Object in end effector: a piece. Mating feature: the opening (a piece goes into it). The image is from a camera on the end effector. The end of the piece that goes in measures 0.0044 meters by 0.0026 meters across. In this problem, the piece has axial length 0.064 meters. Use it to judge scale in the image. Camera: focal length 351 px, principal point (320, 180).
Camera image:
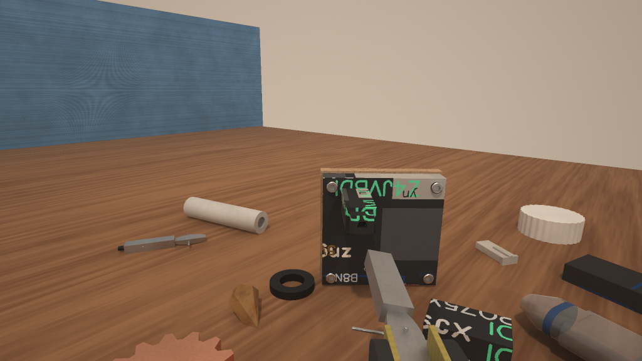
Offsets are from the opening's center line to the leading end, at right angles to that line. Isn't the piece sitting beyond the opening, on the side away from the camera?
Yes

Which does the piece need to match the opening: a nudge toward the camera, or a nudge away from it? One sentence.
It needs a nudge toward the camera.

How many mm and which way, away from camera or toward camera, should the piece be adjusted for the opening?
1.3 mm toward the camera.

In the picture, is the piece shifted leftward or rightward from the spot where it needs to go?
It's shifted rightward.

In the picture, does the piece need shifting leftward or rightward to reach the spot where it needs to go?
It needs shifting leftward.
